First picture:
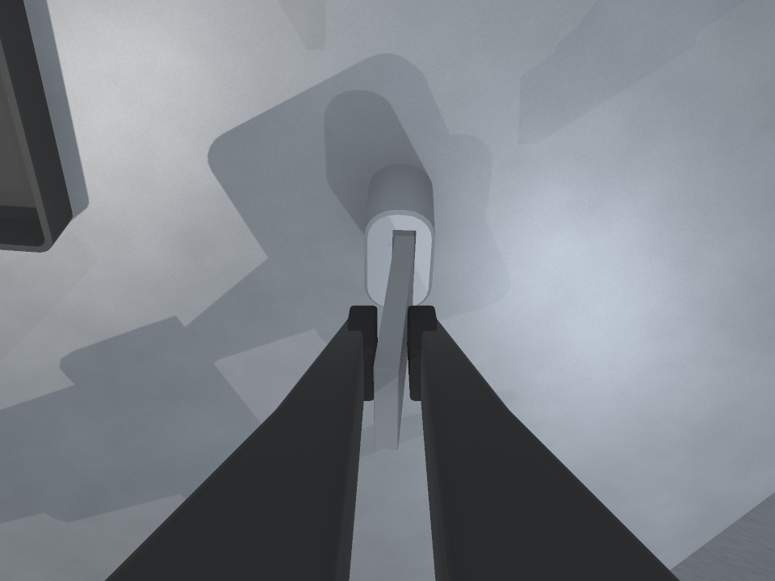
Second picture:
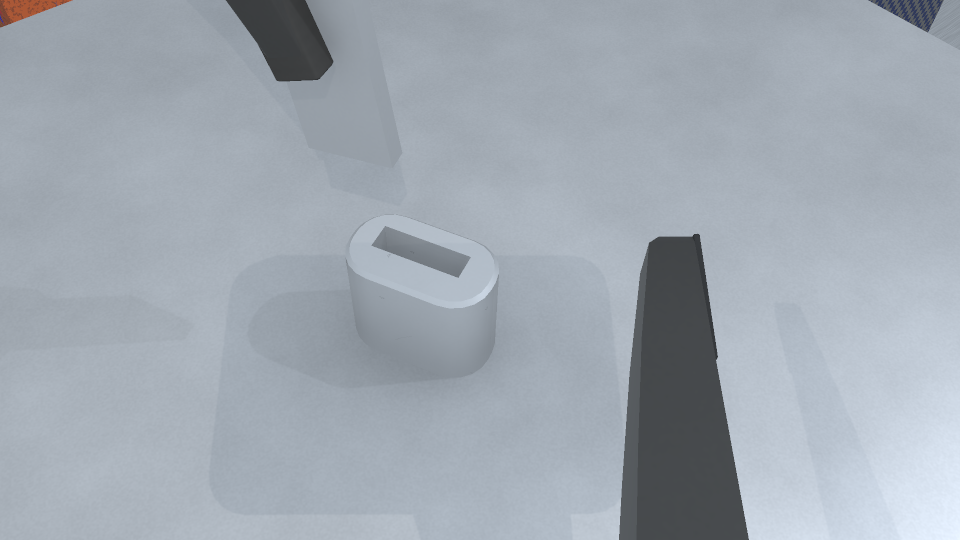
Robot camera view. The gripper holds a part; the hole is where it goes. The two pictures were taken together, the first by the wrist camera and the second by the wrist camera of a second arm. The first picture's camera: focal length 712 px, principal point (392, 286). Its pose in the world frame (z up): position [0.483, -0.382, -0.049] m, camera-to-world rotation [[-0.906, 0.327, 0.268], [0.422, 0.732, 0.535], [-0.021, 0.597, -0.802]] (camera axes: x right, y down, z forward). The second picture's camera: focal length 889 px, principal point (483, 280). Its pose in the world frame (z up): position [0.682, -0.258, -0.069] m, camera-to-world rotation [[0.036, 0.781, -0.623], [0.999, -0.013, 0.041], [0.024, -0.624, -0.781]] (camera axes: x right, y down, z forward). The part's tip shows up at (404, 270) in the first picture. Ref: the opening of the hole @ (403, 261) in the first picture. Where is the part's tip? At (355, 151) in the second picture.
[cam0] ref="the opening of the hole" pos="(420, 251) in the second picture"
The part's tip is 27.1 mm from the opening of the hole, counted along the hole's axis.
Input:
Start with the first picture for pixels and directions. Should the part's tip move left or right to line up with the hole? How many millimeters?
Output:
0 mm
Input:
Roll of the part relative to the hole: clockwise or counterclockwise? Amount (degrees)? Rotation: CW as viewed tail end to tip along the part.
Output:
1° counterclockwise
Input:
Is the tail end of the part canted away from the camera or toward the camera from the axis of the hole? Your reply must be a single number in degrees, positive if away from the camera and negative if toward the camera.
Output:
-6
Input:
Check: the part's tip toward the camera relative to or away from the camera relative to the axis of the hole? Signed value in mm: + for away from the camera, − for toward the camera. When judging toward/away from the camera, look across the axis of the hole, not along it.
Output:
-16
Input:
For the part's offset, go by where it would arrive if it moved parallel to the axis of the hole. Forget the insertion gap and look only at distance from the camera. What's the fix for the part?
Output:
Move it away from the camera.
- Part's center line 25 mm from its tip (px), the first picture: (397, 320)
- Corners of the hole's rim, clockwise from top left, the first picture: (392, 229), (416, 230), (413, 291), (390, 291)
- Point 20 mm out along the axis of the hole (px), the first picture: (402, 300)
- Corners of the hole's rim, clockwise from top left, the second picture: (385, 225), (471, 257), (458, 277), (371, 245)
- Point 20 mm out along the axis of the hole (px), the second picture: (418, 194)
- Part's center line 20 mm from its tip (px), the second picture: (335, 82)
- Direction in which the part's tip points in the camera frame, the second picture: [0.09, 0.61, 0.79]
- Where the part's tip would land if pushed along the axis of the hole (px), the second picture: (364, 230)
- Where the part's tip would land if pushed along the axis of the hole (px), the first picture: (405, 219)
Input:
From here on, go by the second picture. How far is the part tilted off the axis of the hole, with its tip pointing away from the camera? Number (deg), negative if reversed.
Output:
0
